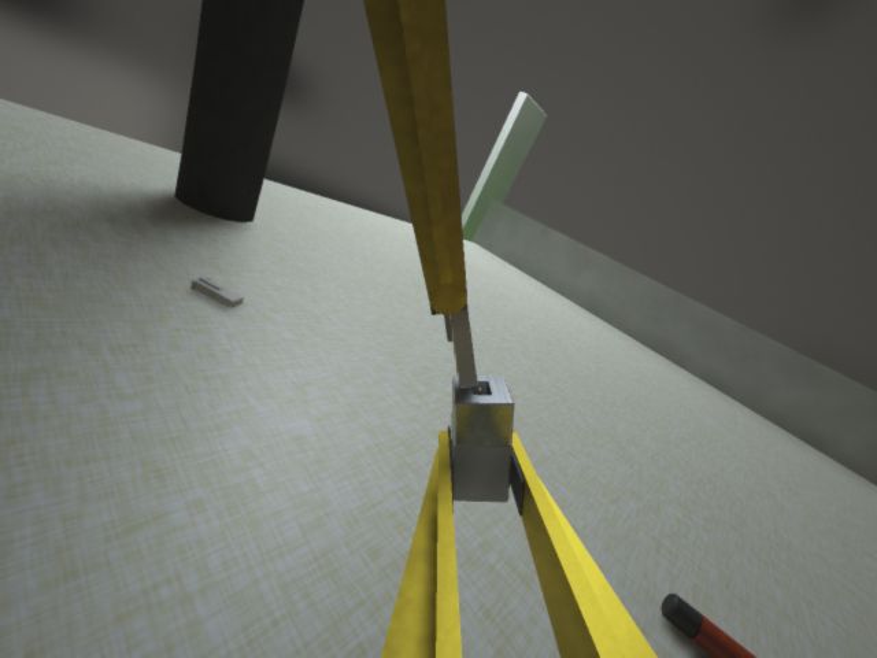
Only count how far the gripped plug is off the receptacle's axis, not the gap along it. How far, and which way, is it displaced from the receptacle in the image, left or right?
4.0 mm left
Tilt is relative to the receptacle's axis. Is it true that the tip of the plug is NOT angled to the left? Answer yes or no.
yes
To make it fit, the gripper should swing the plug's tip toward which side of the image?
Left
